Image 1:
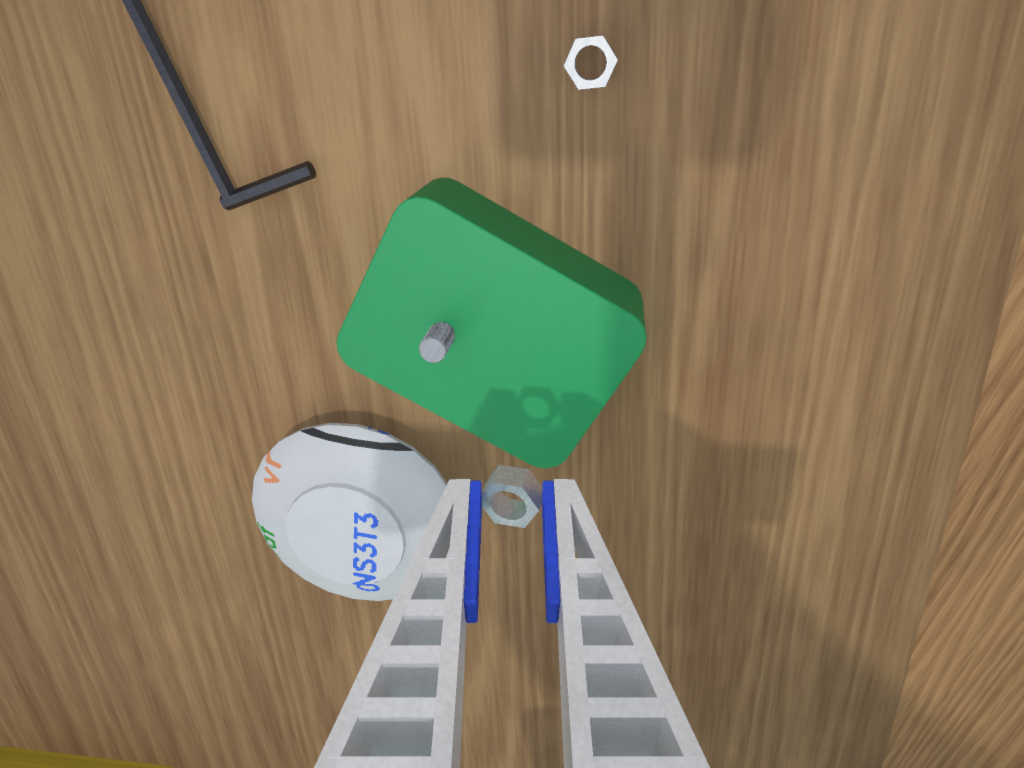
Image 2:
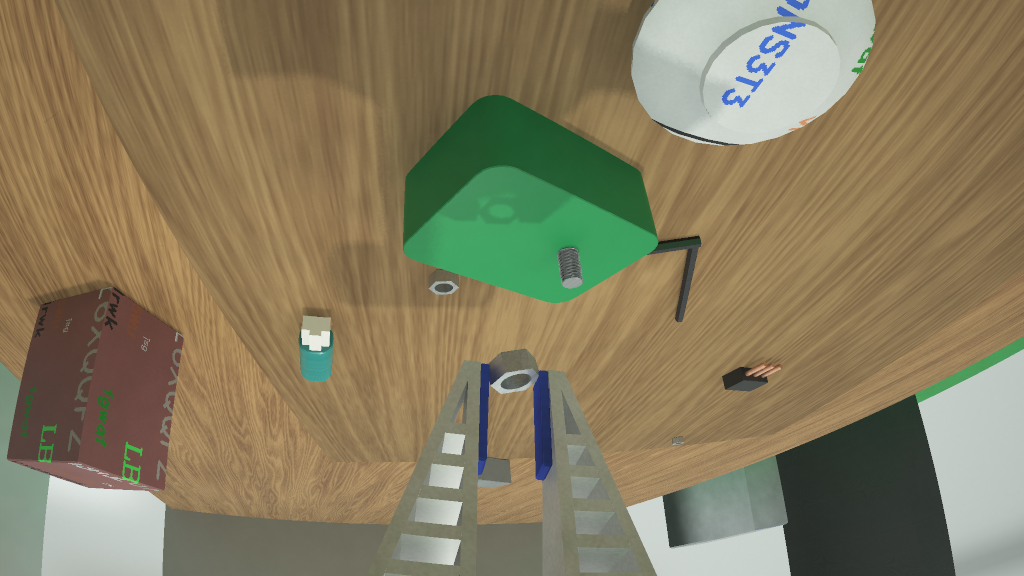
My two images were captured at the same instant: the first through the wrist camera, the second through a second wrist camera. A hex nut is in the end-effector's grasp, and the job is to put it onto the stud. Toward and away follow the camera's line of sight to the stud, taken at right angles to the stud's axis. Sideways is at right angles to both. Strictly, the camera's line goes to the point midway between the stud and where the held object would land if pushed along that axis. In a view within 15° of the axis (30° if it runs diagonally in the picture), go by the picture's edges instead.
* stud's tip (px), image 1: (432, 350)
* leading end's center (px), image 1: (515, 486)
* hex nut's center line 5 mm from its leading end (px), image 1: (508, 505)
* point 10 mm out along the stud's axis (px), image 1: (420, 370)
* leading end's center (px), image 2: (510, 361)
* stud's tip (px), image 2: (572, 283)
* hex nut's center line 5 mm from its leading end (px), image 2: (515, 381)
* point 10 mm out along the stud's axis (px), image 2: (577, 317)
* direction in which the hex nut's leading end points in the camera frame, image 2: [-0.24, -0.79, 0.57]
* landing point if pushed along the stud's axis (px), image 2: (501, 253)
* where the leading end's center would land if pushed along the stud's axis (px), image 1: (532, 413)
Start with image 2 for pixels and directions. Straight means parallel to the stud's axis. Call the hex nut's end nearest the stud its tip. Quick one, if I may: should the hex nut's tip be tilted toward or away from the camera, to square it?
Toward
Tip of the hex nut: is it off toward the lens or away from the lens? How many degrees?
Away from the lens, 6°
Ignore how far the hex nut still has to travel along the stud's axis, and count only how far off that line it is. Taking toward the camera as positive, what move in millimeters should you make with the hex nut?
-18.9 mm
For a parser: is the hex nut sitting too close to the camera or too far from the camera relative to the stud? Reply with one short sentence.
It is too close to the camera.
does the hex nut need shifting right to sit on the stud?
yes
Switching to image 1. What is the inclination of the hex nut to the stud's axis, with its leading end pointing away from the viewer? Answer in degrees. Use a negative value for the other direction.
-11
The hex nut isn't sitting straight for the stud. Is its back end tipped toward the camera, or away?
Away
